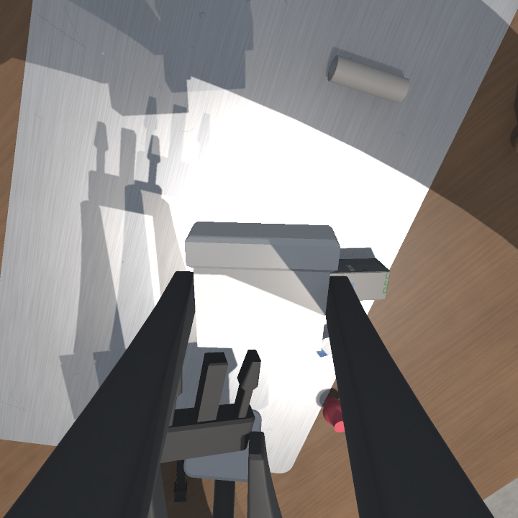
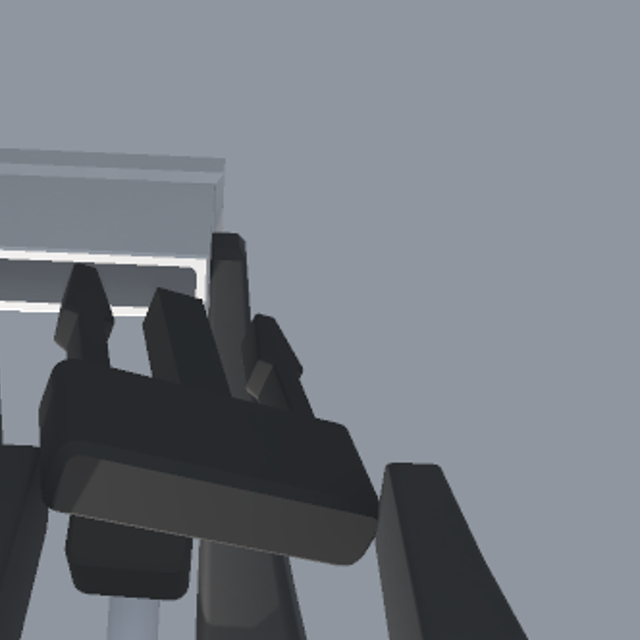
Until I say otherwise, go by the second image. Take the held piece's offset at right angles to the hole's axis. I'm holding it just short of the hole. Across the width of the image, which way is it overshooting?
To the right.
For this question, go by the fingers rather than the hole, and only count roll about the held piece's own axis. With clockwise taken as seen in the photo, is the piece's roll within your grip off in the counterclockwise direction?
No
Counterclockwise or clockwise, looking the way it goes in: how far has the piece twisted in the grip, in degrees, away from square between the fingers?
clockwise, 20 degrees
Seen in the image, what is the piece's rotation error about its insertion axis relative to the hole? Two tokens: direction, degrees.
clockwise 20
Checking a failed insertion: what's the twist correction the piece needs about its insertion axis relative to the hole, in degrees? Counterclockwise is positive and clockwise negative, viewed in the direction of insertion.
20°
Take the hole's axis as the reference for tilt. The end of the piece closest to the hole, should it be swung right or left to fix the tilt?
It should be swung right.
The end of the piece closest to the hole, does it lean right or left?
It leans left.
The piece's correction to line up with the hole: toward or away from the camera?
Away
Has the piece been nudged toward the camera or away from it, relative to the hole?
Toward it
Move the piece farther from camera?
Yes
